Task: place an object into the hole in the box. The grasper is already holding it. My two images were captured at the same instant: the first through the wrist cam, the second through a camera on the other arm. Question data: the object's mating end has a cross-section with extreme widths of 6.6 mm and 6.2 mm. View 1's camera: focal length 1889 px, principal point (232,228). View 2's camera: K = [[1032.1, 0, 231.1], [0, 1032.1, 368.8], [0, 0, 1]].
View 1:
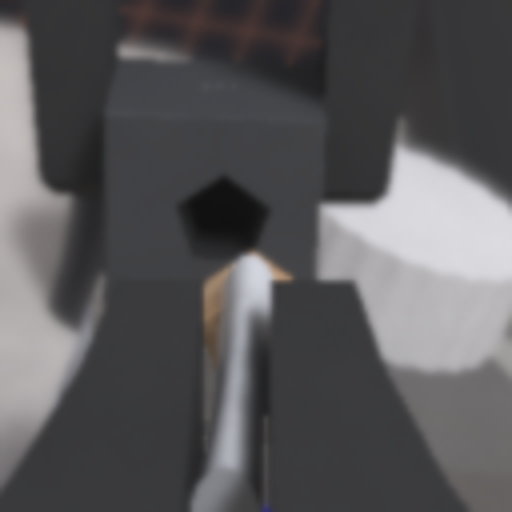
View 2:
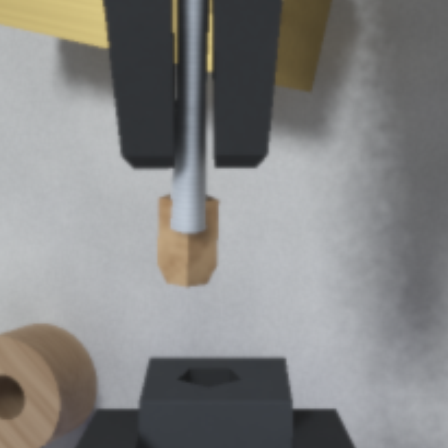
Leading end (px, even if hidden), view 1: (253,285)
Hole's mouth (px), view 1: (223,221)
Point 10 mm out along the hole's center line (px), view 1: (220,270)
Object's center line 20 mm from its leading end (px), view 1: (240,413)
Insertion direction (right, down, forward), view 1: [0.02, -0.35, 0.94]
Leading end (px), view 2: (186,282)
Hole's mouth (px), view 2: (209,376)
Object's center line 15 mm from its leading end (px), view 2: (190,145)
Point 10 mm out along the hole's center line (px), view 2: (208,291)
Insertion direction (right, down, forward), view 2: [0.00, 0.95, 0.32]
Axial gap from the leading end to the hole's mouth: 10.9 mm
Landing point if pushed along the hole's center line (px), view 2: (188,374)
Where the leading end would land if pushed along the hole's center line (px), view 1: (254,231)
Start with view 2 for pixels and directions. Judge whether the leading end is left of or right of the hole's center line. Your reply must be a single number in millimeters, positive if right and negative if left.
-2.4
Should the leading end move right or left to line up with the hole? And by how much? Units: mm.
2.4 mm right
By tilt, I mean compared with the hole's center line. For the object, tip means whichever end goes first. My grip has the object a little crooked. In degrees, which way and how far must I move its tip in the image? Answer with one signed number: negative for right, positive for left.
-2.1°
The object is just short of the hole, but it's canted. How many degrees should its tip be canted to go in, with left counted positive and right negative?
-2.1°
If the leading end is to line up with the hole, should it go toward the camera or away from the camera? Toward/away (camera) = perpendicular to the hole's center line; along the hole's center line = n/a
Toward
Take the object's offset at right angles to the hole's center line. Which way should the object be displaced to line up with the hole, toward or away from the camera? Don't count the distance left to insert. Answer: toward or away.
toward
